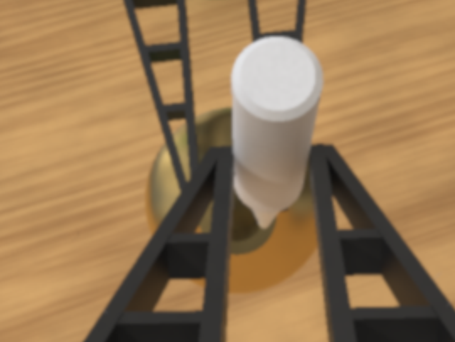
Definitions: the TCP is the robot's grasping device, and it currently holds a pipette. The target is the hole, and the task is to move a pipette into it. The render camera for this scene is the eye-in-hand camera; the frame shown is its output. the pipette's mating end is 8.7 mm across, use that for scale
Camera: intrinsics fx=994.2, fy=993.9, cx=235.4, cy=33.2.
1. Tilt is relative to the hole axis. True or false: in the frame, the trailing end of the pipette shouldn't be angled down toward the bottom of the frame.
False
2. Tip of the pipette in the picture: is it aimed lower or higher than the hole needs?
lower
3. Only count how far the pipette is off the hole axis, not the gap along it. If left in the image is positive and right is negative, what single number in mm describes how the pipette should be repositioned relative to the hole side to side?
+5.0 mm
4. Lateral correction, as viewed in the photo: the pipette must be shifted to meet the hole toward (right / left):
Left
